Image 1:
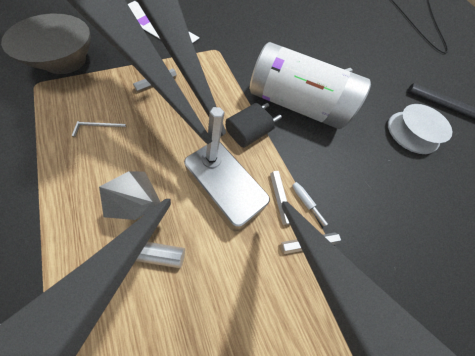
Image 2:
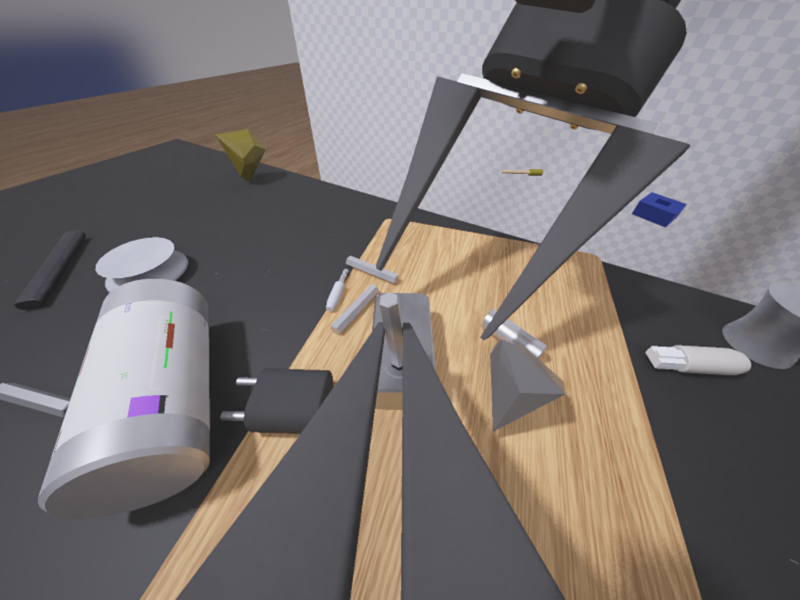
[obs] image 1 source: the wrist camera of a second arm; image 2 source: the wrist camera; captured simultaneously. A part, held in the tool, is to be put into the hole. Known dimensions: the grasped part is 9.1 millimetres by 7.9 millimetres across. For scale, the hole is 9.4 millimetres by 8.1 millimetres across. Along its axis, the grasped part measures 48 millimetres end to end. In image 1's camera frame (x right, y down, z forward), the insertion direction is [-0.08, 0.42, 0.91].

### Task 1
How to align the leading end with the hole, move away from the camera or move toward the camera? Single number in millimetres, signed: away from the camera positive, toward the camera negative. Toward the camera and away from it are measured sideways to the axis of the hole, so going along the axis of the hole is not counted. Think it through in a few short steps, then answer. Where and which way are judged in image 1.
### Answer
Image 1: leading end at (211, 156), hole at (211, 158)
Image 2: leading end at (399, 360), hole at (399, 363)
Let g be the gap along the axis, d the offset away from image 1's camera, and s the offset to the right in image 1
s ≈ -0.1 mm
In image 1 it looks 1.1 mm out along the axis: 0.5 g + 0.86 d = 1.1
In image 2 it looks 1.2 mm out along the axis: 0.52 g - 0.7 d + 0.49 s = 1.2
Solving: g = 2.3 mm, d = -0.1 mm
=> 0.1
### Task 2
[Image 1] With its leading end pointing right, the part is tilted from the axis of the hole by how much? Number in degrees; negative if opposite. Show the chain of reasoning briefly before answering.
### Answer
Leading end at (211, 156)
30 mm back along its center line: (214, 131)
If it were straight, that would be at (210, 133)
The difference has a component of 3.8 px right
At about 1.5 px/mm, that's 3.8 / 1.5 = 2.5 mm
Its upper end leans asin(2.5 / 30) = 5° that way, so its leading end points left
=> -5
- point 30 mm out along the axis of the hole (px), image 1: (211, 135)
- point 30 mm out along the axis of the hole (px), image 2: (399, 328)
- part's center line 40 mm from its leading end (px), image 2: (390, 311)
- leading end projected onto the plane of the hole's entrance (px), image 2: (399, 363)
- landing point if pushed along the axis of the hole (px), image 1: (211, 158)
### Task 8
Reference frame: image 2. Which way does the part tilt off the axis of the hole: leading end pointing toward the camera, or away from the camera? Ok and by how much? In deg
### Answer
0°
